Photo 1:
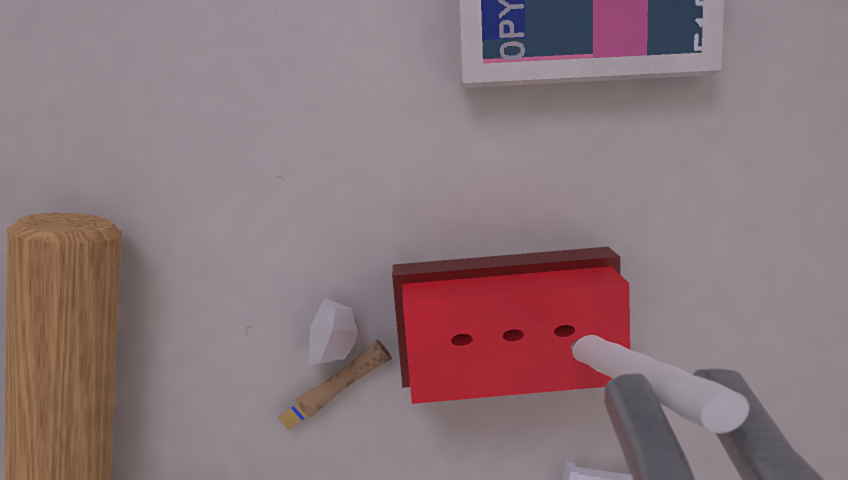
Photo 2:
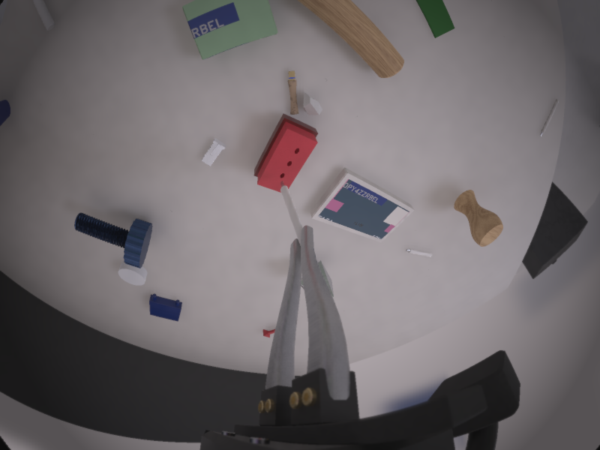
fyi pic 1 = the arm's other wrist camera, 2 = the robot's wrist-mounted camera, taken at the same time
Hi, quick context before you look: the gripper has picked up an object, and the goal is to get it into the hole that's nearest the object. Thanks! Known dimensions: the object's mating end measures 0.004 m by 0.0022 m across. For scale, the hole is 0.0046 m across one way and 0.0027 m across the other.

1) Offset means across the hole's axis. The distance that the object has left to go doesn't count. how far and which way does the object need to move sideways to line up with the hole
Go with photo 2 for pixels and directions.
1.0 mm right
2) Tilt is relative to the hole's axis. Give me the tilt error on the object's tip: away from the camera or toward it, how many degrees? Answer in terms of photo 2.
Toward the camera, 9.7°
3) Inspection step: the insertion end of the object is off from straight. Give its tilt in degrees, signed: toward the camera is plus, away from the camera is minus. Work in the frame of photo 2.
9.7°
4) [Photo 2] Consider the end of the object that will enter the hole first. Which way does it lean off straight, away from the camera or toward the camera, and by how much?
Toward the camera, 9.7°
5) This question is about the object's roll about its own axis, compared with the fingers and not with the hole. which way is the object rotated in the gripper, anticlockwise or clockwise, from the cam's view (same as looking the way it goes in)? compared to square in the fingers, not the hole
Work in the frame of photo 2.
anticlockwise
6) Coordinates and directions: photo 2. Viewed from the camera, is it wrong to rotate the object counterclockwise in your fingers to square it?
Yes
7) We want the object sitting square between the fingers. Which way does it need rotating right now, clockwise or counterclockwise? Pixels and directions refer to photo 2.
It needs rotating clockwise, by 18.6°.
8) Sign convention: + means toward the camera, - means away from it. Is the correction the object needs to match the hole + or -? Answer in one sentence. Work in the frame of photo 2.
The correction is +.
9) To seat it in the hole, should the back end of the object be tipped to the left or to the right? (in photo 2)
left
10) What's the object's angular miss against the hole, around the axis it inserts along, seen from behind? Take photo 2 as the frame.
17.4 degrees counterclockwise
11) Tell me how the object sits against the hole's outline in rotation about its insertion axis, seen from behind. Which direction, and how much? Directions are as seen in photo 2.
Counterclockwise, 17.4 degrees
